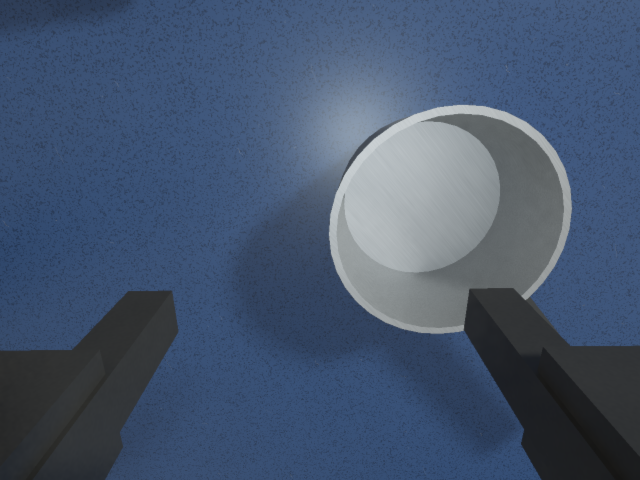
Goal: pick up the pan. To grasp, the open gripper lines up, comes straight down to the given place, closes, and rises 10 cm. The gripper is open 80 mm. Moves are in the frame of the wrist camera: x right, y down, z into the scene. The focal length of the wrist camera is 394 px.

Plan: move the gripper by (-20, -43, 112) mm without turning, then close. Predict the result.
It's held firmly, and lifts cleanly.

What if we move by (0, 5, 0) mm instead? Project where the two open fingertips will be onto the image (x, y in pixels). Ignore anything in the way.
(177, 326) and (465, 324)

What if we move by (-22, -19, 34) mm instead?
(151, 240) and (371, 239)

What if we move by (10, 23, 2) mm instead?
(214, 389) and (498, 387)

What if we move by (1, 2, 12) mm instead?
(195, 310) and (455, 308)

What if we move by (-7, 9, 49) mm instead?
(203, 311) and (402, 309)

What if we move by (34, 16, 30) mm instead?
(304, 339) and (531, 337)
